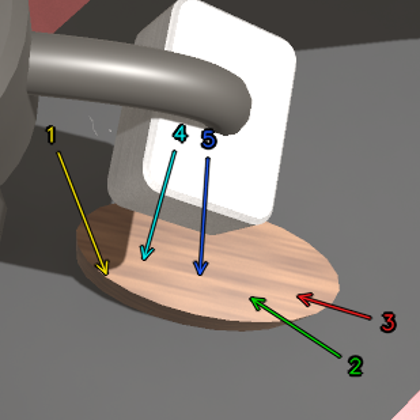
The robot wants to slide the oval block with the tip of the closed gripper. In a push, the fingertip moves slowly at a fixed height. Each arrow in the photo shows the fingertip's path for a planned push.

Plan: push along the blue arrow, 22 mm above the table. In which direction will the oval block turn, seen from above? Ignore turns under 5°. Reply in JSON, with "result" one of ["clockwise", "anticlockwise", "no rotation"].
{"result": "no rotation"}
